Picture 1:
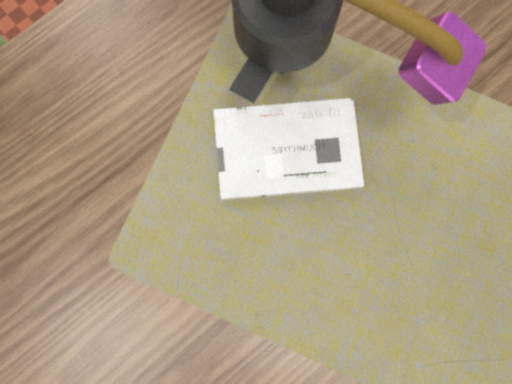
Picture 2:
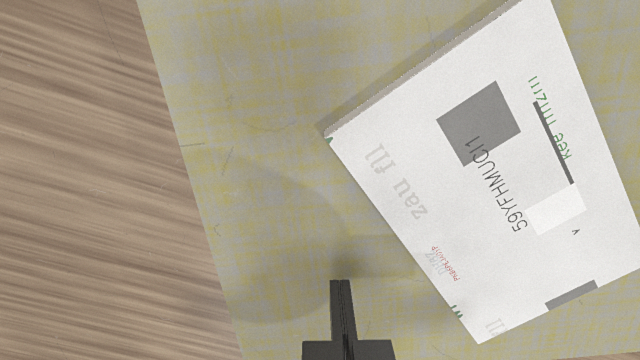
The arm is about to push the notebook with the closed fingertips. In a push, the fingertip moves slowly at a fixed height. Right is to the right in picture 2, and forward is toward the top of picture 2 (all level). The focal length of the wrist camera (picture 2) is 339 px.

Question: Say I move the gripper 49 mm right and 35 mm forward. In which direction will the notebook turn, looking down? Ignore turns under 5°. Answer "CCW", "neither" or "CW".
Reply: neither
